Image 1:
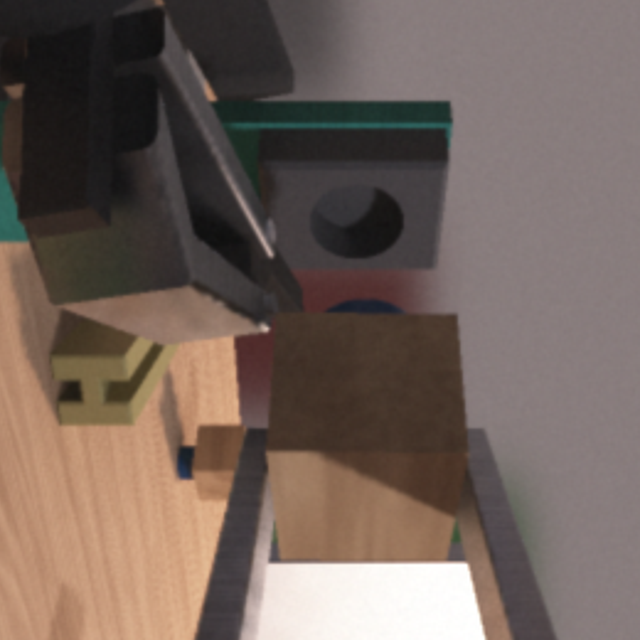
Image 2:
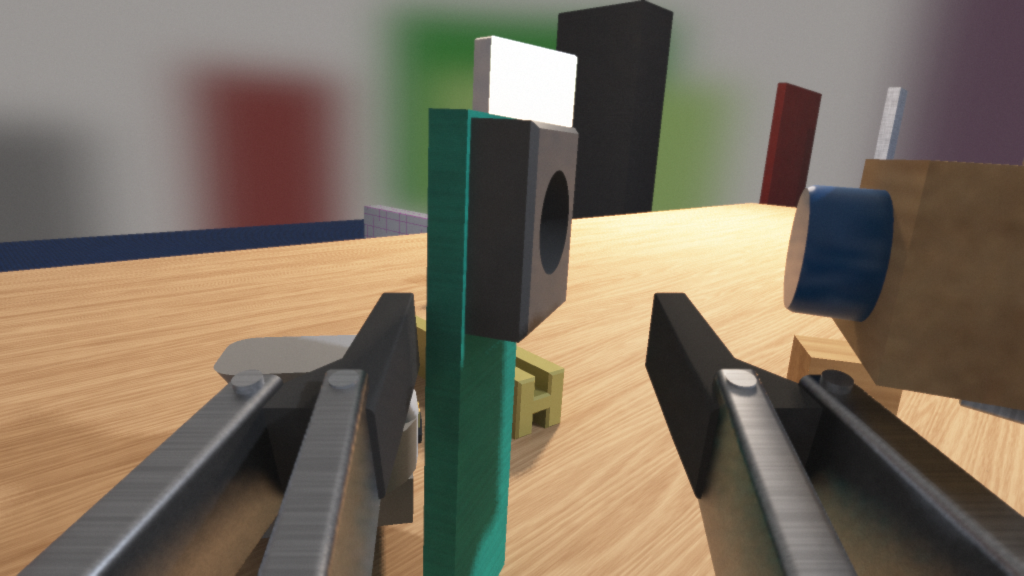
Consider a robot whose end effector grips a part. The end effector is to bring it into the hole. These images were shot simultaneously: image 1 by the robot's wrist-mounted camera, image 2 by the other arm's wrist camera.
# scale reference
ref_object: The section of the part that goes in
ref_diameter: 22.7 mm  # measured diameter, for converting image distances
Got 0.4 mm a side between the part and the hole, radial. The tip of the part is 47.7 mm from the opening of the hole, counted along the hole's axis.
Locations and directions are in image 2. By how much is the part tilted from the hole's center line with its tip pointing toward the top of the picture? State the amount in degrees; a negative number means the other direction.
1
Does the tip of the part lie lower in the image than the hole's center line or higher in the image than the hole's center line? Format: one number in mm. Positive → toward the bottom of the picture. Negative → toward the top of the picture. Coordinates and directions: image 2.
0.5
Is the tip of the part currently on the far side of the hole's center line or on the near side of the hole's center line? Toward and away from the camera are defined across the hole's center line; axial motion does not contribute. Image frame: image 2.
Near side
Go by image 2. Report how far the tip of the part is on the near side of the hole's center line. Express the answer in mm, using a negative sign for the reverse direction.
11.6
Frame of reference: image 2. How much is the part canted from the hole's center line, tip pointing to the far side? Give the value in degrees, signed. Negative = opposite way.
0
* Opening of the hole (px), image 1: (356, 223)
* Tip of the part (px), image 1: (364, 336)
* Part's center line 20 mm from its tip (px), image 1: (364, 413)
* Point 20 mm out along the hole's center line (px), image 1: (357, 280)
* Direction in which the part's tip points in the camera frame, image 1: [0.01, -0.83, 0.55]
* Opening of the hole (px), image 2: (555, 223)
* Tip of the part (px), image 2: (795, 248)
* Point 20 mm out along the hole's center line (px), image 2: (645, 231)
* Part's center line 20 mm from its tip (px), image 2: (926, 262)
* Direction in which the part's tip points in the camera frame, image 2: [-0.94, -0.14, 0.32]
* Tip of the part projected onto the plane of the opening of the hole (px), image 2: (540, 223)
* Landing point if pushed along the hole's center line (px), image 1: (362, 185)
